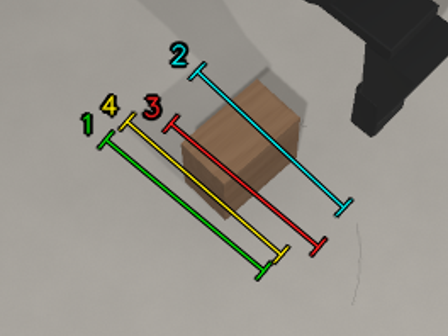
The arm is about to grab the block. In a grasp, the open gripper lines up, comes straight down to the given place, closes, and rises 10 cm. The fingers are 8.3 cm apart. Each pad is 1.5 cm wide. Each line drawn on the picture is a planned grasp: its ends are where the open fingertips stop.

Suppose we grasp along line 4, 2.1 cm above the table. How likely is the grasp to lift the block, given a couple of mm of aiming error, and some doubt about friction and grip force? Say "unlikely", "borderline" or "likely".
likely
